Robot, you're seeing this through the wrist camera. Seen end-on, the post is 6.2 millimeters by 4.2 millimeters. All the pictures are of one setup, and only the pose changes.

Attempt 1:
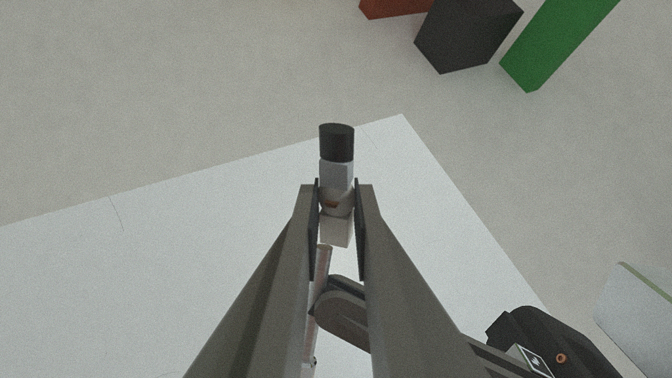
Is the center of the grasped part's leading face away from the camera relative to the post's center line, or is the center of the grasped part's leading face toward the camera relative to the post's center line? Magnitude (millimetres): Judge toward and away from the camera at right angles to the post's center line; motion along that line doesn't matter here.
0.3 mm away
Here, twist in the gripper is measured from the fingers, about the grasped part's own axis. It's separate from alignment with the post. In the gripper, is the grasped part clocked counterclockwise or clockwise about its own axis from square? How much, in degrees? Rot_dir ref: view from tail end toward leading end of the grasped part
17° clockwise
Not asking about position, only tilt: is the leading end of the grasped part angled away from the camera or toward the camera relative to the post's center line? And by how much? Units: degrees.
17° away
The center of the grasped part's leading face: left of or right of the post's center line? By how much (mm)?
3.7 mm right
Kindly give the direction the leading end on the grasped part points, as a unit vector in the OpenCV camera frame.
[0.01, 0.80, 0.61]

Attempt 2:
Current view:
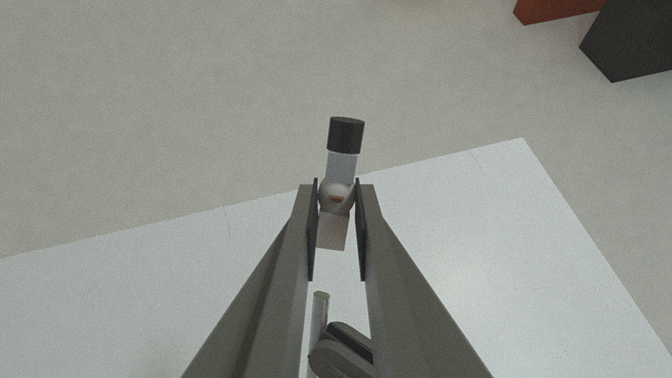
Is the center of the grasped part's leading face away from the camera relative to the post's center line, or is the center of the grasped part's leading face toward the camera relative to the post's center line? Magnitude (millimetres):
2.8 mm away
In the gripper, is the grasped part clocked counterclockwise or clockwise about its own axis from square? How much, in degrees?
3° clockwise
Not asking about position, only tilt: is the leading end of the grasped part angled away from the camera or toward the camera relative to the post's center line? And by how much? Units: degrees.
2° away
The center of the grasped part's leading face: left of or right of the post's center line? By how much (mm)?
1.1 mm right
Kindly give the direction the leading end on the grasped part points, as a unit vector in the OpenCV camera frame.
[-0.13, 0.90, 0.41]

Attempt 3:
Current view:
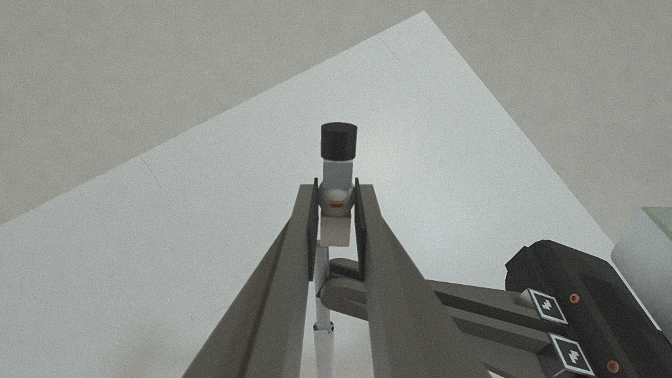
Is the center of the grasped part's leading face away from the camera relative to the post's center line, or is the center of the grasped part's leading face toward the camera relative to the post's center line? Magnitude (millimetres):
3.7 mm toward
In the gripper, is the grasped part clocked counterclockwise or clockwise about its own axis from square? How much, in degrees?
0°
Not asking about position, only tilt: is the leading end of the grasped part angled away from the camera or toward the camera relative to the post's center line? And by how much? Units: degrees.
1° toward
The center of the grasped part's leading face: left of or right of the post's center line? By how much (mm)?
5.2 mm right
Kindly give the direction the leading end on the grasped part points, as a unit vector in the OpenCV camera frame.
[-0.03, 0.81, 0.58]

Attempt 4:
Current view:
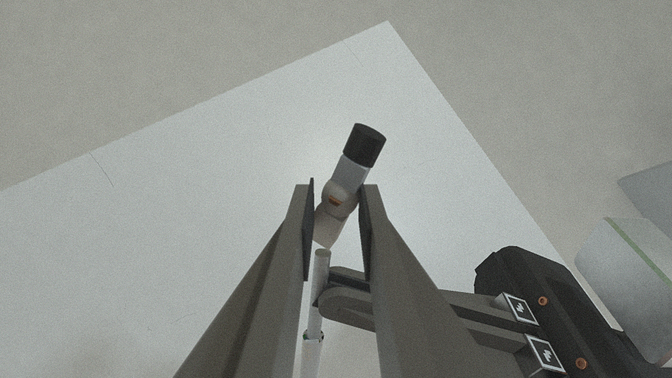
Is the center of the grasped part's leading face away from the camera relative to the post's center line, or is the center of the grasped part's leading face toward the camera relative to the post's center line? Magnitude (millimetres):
0.5 mm toward
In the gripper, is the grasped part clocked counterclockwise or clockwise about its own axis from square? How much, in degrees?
25° clockwise
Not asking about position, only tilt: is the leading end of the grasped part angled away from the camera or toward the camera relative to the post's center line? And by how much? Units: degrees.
2° toward
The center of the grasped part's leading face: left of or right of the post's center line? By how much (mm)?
1.3 mm left
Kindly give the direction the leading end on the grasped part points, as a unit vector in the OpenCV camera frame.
[-0.35, 0.77, 0.54]
